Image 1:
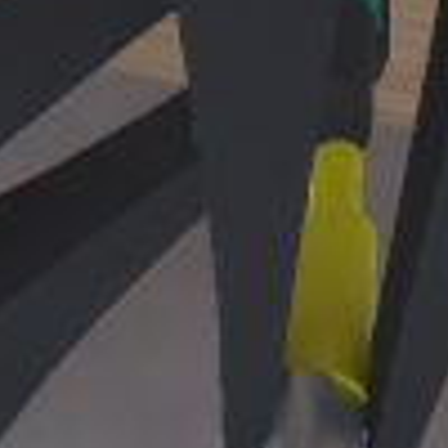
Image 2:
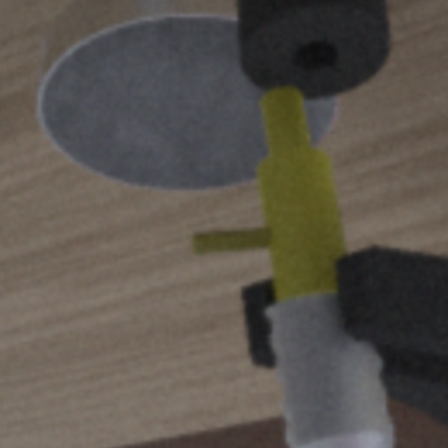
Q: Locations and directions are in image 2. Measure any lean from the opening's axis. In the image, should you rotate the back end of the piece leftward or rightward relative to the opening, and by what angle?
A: Leftward, 5°
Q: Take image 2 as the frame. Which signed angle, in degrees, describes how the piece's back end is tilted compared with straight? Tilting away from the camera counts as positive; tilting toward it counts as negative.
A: +5°
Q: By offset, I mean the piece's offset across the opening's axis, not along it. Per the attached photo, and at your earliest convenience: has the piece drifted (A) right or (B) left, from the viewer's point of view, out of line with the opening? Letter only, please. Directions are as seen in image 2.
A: B
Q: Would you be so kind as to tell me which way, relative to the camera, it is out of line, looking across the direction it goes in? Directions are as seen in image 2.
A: Away from the camera
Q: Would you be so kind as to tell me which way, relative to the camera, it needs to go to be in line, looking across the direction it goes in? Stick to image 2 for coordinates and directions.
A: Toward the camera
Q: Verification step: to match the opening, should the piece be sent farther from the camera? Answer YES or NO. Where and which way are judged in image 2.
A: NO
